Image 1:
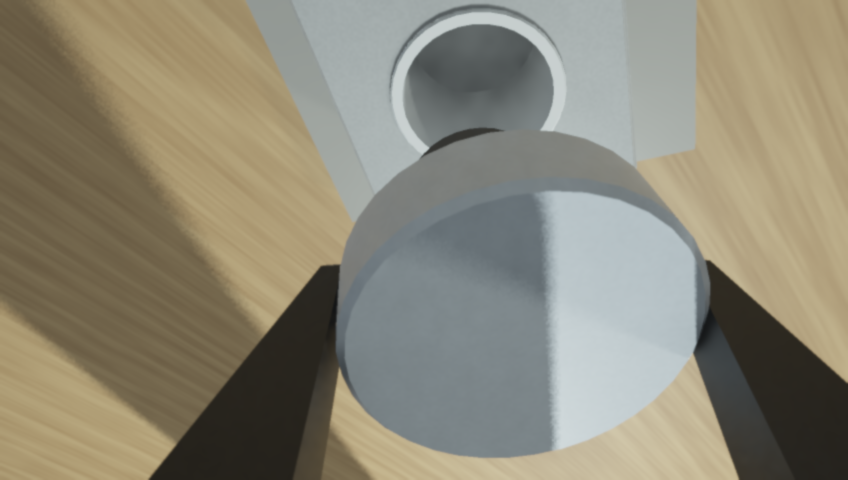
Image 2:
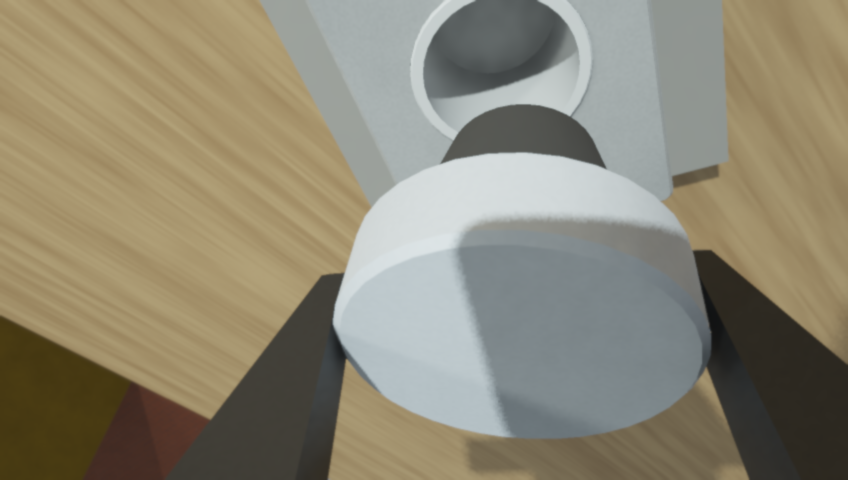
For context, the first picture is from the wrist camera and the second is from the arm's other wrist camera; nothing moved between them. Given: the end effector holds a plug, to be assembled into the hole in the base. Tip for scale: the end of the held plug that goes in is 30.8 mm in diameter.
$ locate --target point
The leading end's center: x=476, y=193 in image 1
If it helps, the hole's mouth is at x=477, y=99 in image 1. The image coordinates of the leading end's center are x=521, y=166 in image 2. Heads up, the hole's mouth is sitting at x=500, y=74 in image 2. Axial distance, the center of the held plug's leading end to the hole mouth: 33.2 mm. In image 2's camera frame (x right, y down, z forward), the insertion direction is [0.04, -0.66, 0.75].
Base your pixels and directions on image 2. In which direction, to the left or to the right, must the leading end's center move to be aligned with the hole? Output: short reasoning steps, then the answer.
Leading end at x=521, y=166, hole at x=500, y=74
Gap along the axis ≈ 33.2 mm
Pushed straight in, it lands at x=506, y=74
Its miss has a component of 6.1 px to the right
Scale that way ≈ 5.04 px/mm
Offset = 6.1 / 5.04 = 1.2 mm
Final answer: Left
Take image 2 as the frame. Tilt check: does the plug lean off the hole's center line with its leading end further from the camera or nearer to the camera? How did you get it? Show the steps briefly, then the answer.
Leading end at x=521, y=166
30 mm back along its center line: x=513, y=323
If it were straight, that would be at x=544, y=307
The difference has a component of 15.1 px further from the camera
At about 5.5 px/mm, that's 15.1 / 5.5 = 2.7 mm
Its back end leans asin(2.7 / 30) = 5° that way, so its leading end points nearer to the camera
Final answer: Nearer
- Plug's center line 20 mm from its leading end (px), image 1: x=499, y=266
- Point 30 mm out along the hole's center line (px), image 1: x=483, y=182
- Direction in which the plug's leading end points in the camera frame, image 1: [-0.08, -0.56, 0.82]
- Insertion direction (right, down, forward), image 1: [0.04, -0.66, 0.75]
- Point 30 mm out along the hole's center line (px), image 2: x=512, y=155
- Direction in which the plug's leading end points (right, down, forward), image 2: [0.15, -0.73, 0.66]
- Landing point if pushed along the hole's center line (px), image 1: x=471, y=98
